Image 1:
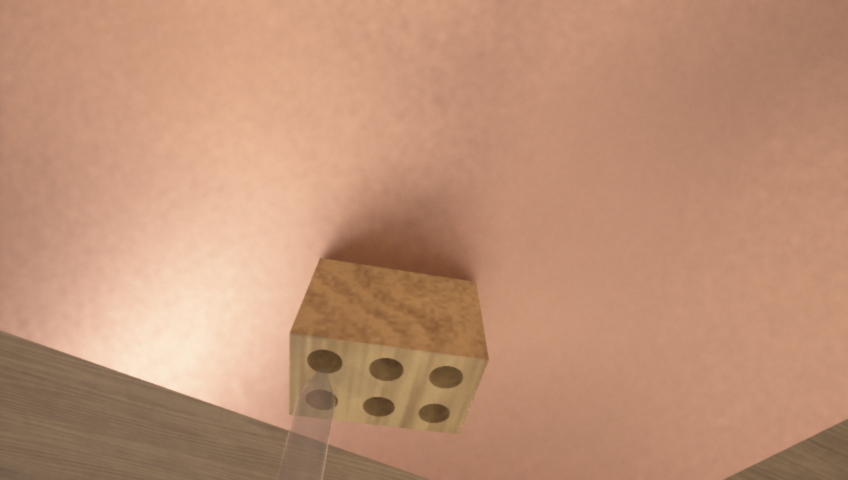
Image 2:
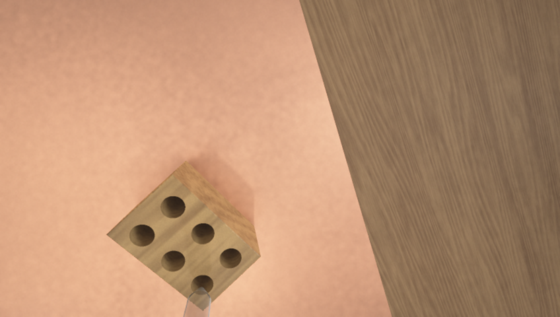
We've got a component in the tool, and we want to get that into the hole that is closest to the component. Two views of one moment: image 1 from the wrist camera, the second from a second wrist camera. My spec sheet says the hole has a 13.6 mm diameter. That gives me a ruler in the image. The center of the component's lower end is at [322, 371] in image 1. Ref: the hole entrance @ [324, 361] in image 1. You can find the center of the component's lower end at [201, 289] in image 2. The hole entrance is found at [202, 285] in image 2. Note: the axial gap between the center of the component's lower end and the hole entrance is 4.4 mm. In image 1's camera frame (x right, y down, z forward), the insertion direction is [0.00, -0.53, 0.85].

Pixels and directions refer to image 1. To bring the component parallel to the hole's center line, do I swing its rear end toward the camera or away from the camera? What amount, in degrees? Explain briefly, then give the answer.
If it were straight, the component would be seen about 52° from end-on
It's seen about 55° from end-on
Its rear end leans 55 - 52 = 3° away from the camera, so its tip points toward the camera
Final answer: Toward, 3°
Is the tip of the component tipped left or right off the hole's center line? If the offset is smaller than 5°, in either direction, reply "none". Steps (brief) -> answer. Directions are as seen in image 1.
Tip at [322, 371]
30 mm back along its center line: [305, 453]
If it were straight, that would be at [300, 450]
The difference has a component of 5.7 px right
At about 3.27 px/mm, that's 5.7 / 3.27 = 1.7 mm
Its rear end leans asin(1.7 / 30) = 3° that way, so its tip points left
Final answer: none
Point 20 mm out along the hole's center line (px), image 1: [311, 408]
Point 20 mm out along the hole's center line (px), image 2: [198, 308]
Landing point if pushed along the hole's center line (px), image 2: [201, 285]
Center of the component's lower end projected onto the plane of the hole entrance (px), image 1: [324, 361]
